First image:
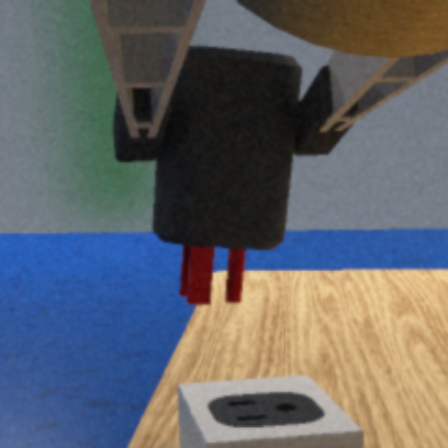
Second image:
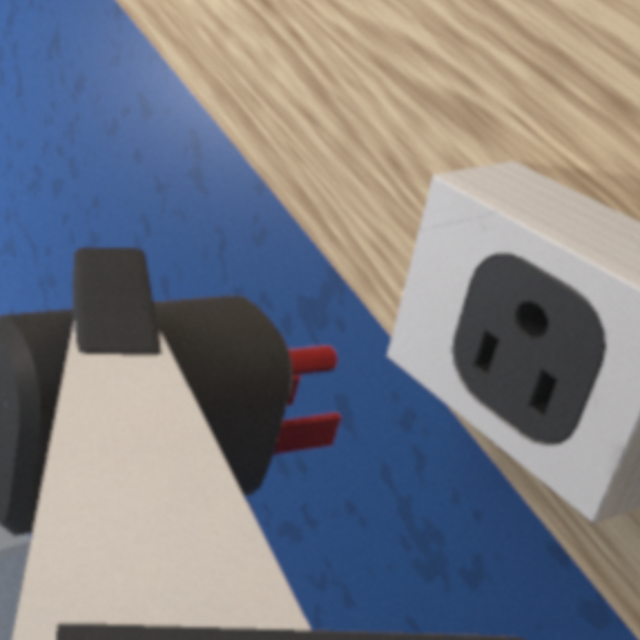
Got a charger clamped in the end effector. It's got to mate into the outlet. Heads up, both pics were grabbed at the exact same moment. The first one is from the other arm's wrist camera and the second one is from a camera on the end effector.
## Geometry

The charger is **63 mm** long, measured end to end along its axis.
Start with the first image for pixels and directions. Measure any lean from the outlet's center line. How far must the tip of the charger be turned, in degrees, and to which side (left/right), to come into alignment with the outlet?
6 degrees, right

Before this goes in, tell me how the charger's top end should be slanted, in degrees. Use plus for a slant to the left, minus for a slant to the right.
+6°

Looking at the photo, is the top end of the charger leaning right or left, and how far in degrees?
Right, 6°

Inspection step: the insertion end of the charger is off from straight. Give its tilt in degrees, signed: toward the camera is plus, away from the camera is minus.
3°

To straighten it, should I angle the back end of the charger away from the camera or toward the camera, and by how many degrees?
Toward the camera, 3 degrees

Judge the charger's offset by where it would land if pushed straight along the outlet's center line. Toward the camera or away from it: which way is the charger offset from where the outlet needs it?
Away

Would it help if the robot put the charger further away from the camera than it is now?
No

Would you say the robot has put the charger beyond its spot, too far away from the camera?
Yes

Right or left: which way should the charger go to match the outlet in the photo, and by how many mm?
Right, 15 mm
